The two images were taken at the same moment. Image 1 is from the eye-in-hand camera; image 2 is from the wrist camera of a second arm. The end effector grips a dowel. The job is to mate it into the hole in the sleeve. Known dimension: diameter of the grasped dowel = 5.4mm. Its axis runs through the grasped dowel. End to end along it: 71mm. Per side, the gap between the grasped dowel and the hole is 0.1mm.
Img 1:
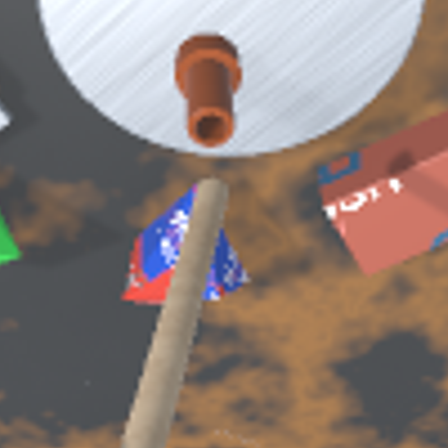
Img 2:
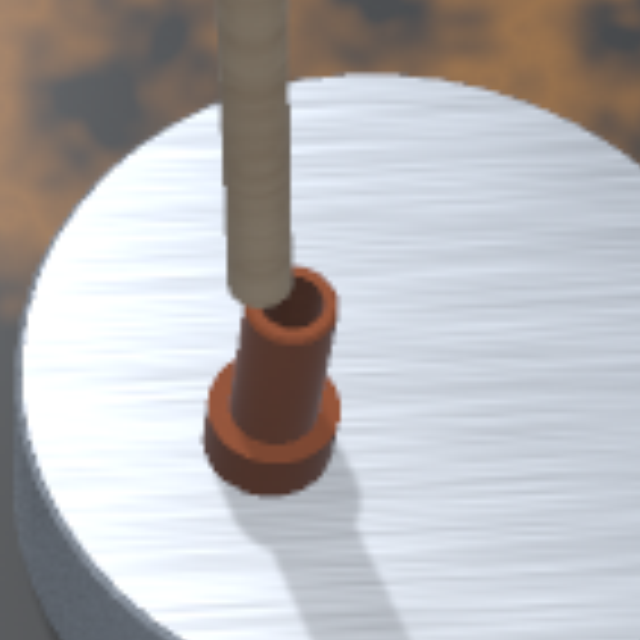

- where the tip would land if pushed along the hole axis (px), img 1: x=211, y=157
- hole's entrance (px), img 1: x=211, y=128
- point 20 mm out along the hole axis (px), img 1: x=214, y=200
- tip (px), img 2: x=260, y=283
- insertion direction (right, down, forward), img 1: [0.06, -0.56, 0.82]
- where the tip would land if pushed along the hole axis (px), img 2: x=250, y=348
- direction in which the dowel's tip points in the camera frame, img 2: [0.10, 0.56, 0.82]
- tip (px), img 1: x=213, y=191

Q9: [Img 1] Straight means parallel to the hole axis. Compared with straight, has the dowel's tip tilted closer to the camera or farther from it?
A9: Farther from the camera.

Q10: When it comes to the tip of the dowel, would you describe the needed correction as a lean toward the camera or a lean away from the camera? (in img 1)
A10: Toward

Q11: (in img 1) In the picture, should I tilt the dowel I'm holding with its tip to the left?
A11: Yes
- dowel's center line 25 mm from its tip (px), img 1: x=187, y=285

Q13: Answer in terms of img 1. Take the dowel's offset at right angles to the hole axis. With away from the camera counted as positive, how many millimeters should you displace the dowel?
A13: -6 mm

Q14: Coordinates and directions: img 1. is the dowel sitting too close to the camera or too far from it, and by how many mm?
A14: too far from the camera, 6 mm
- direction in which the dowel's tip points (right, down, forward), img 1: [0.24, -0.51, 0.82]
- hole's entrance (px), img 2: x=292, y=302
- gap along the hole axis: 10 mm
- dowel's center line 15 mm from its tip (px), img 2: x=256, y=152
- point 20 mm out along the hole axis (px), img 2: x=316, y=161
